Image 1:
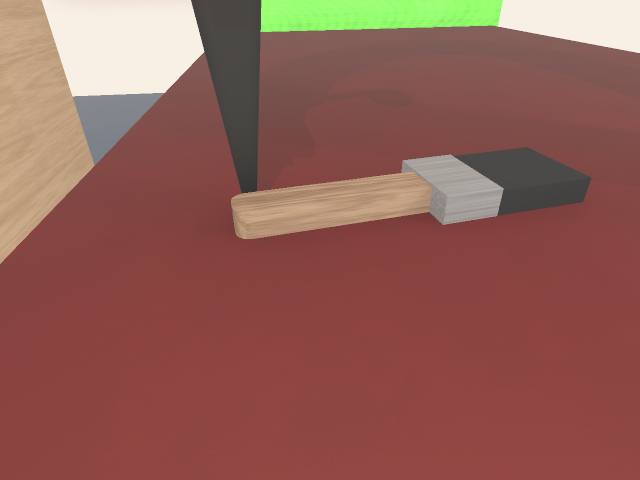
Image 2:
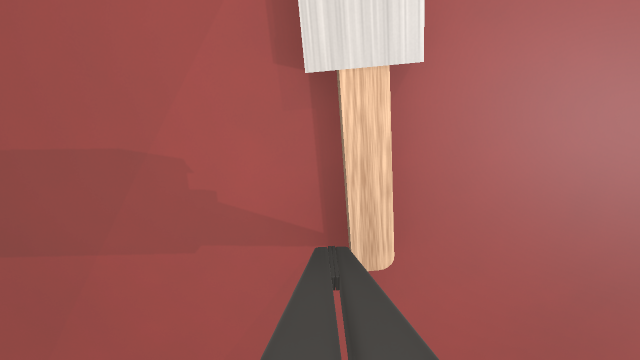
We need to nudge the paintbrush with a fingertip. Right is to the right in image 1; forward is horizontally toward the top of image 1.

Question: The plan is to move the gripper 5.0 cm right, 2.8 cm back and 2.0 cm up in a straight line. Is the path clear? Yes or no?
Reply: No
